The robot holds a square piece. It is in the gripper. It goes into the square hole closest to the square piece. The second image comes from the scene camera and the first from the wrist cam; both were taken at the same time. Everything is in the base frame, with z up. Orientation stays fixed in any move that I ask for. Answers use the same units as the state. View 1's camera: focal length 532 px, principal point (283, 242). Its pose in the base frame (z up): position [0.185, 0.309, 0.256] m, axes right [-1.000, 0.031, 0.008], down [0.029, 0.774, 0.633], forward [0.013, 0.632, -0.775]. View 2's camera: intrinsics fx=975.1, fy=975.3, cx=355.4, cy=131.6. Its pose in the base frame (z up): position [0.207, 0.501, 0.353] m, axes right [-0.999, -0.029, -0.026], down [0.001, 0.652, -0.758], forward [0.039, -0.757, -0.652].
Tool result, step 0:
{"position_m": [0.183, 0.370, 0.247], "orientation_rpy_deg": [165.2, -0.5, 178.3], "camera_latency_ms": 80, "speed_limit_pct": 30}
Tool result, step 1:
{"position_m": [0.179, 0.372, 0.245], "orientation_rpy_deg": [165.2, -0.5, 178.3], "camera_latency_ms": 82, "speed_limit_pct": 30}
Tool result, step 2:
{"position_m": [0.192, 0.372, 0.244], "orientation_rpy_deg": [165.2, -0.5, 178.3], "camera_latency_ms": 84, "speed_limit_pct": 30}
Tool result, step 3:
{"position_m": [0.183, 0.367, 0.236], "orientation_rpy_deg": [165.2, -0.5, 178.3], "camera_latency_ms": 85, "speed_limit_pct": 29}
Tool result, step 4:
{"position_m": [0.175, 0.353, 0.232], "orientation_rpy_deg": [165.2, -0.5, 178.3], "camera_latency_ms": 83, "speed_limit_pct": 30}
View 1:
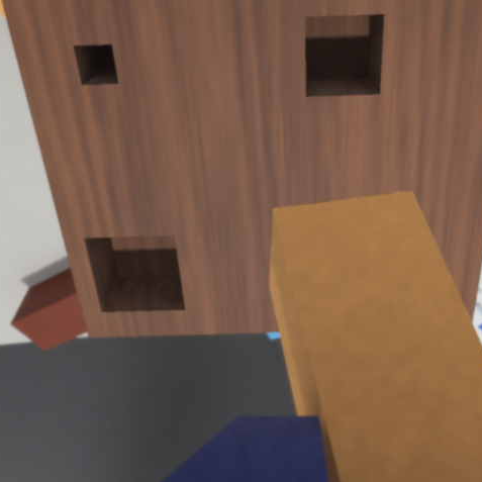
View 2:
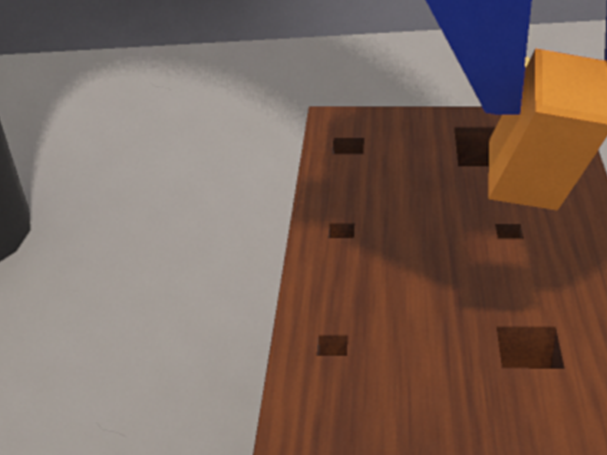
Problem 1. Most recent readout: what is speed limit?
30%
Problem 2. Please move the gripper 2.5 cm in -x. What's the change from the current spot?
[-0.025, 0.000, 0.000]
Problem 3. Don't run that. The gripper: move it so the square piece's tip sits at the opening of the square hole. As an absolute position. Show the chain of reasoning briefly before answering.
Now at [0.175, 0.353, 0.232]
Move by [-0.007, 0.001, -0.058]
x: 0.175 - 0.007 = 0.168
y: 0.353 + 0.001 = 0.354
z: 0.232 - 0.058 = 0.174
Answer: [0.168, 0.354, 0.174]
